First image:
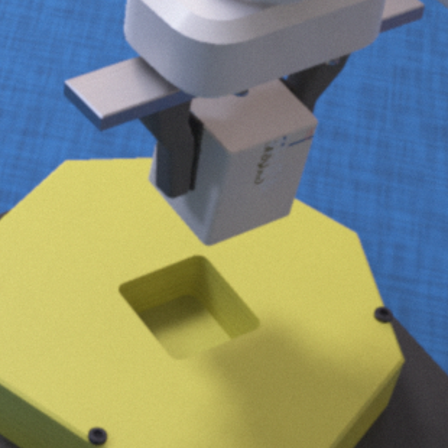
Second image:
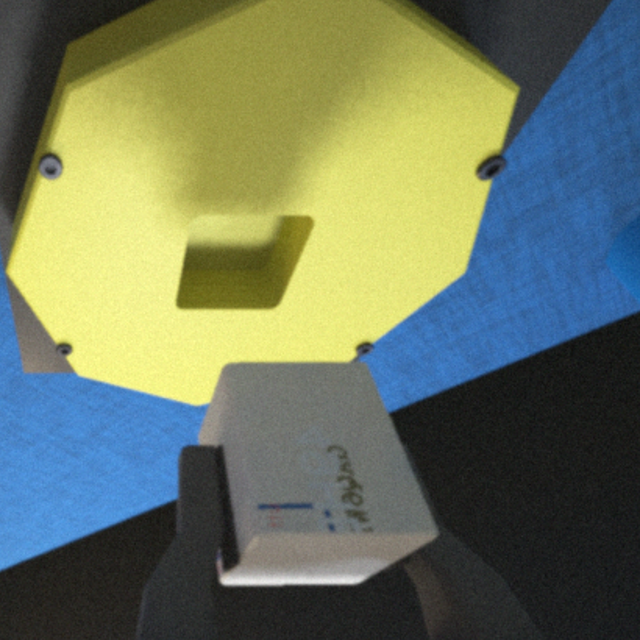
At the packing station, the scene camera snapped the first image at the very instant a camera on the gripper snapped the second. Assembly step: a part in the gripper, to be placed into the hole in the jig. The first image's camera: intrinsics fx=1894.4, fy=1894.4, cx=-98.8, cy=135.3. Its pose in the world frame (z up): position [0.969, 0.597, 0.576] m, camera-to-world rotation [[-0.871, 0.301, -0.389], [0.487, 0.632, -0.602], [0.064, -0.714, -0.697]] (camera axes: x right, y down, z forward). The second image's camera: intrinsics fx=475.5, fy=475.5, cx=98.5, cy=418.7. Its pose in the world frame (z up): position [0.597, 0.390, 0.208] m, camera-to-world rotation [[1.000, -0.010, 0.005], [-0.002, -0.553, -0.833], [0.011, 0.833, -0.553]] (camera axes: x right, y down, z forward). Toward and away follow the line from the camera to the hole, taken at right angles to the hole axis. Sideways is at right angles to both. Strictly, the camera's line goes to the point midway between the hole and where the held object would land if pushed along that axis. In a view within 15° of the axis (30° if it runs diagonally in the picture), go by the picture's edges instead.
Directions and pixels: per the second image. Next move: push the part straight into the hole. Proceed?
Yes. It's lined up and straight, so push it straight in.

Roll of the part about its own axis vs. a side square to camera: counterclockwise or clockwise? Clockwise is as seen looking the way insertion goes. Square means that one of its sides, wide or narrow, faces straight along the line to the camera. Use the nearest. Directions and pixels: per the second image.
Clockwise
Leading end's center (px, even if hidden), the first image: (218, 196)
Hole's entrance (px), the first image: (188, 306)
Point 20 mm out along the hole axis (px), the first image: (198, 267)
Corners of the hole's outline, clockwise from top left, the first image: (114, 286), (202, 252), (264, 325), (175, 362)
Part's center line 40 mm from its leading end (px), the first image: (241, 108)
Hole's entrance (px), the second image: (239, 267)
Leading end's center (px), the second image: (273, 403)
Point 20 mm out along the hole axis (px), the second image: (250, 310)
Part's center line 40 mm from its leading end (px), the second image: (313, 551)
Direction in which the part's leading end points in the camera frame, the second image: [-0.01, -0.83, 0.56]
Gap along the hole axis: 0.0548 m
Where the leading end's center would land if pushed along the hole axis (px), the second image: (238, 267)
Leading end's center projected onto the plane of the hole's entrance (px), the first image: (189, 305)
